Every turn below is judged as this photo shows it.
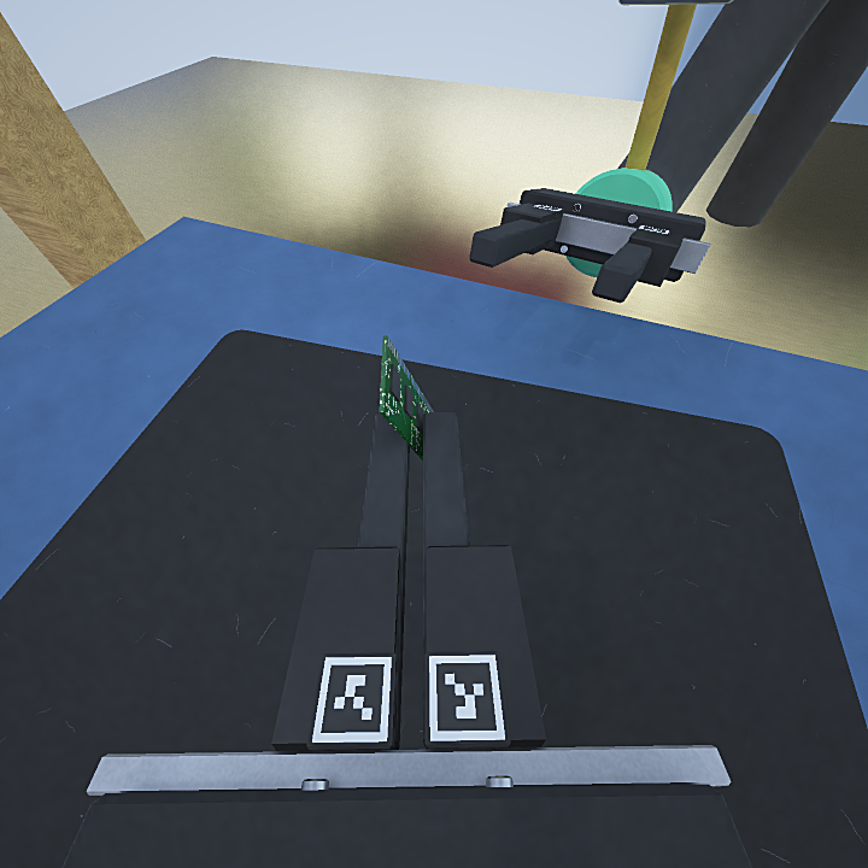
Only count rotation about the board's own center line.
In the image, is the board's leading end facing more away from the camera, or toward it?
Away
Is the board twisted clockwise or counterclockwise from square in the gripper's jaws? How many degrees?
Counterclockwise, 17°
